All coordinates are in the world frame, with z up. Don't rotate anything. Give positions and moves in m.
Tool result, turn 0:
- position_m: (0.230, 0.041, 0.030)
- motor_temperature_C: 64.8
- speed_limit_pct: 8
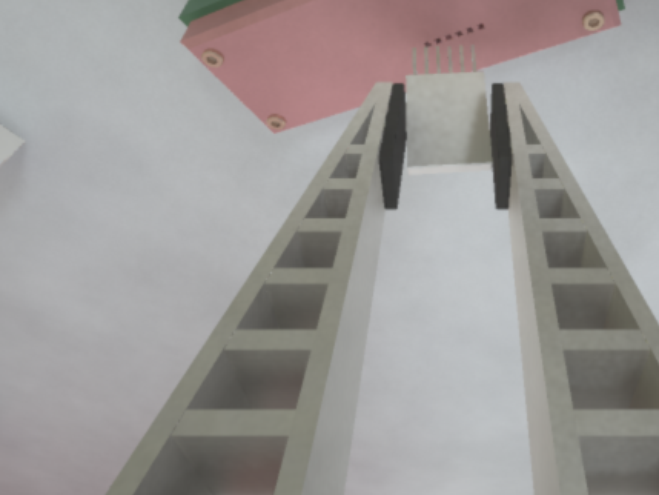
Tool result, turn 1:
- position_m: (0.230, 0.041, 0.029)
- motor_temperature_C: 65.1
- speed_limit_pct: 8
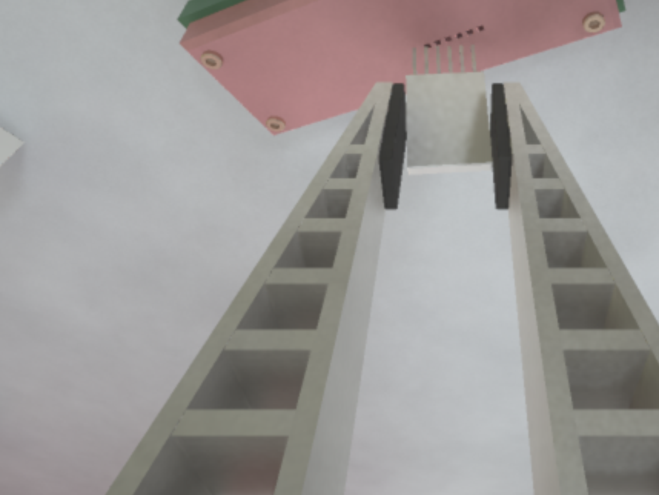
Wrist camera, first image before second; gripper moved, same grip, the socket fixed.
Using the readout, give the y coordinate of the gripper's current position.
0.041
